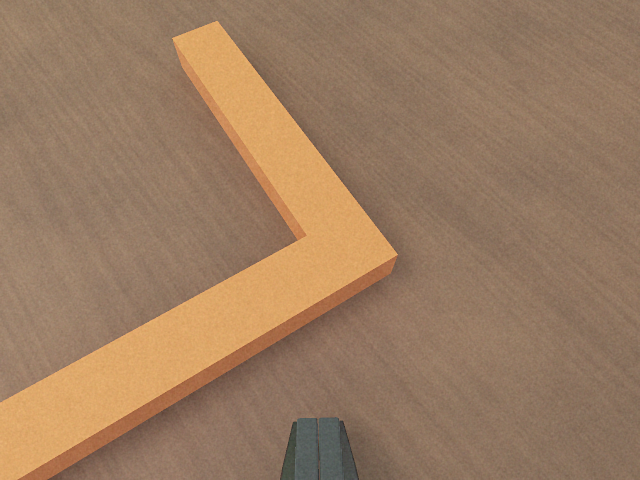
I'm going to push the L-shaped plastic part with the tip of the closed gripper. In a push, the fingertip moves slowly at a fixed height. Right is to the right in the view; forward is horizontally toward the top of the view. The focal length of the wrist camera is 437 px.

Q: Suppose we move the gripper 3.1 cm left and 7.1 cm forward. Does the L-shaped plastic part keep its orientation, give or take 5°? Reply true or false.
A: true

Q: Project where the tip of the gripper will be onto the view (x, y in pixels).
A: (233, 224)

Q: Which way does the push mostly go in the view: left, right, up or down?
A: up

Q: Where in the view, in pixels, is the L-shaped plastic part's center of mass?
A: (232, 227)
